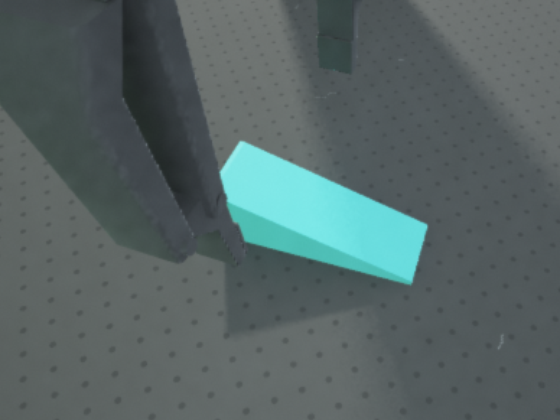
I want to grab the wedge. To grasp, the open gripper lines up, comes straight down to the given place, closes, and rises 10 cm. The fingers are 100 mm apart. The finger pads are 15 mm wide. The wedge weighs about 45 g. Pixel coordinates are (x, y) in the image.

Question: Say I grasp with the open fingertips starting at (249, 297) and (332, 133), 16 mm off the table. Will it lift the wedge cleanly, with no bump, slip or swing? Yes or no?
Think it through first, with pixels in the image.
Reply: Way in: clear.
The fingers overlap it by 7 mm from their tips.
Width at the pads: 32 mm
Once gripped, the pads press on it head-on.
Weight: about 45 g
Center of mass: (300, 212), 1 mm horizontally from the middle of where it's gripped
The pads can hold that.
Answer: Yes
